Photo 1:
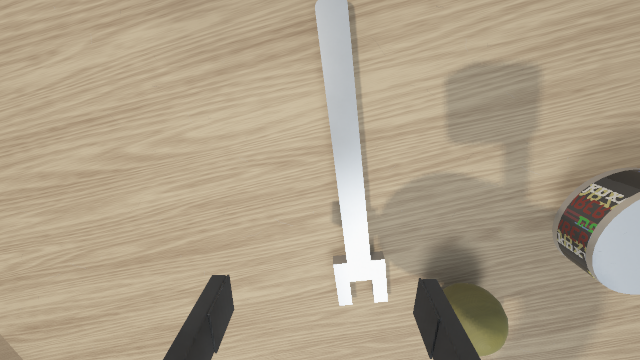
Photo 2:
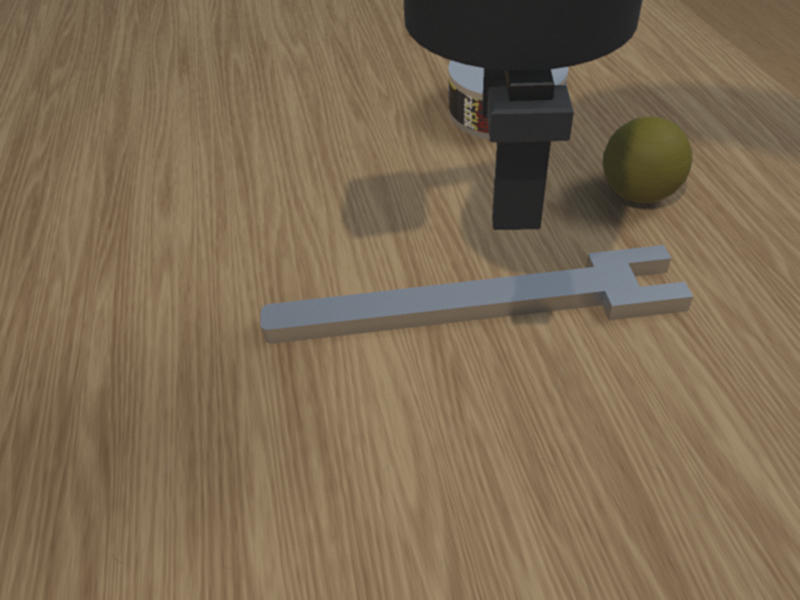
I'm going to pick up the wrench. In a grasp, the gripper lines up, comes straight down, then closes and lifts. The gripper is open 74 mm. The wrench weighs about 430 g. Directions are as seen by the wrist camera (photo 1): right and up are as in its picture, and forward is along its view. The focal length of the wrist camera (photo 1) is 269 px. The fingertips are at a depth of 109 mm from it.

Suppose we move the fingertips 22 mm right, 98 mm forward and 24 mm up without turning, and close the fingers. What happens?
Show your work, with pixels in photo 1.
Open fingertips: (302, 208) and (399, 209)
Their height above the table: 7 mm
Way in: clear.
The fingers overlap it by 5 mm from their tips.
Width at the pads: 21 mm
Once gripped, the pads press on it about 5° from head-on.
Weight: about 430 g
Center of mass: (350, 191), 14 mm horizontally from the middle of where it's gripped
The pads can hold that.
Answer: It's held firmly, and lifts cleanly.
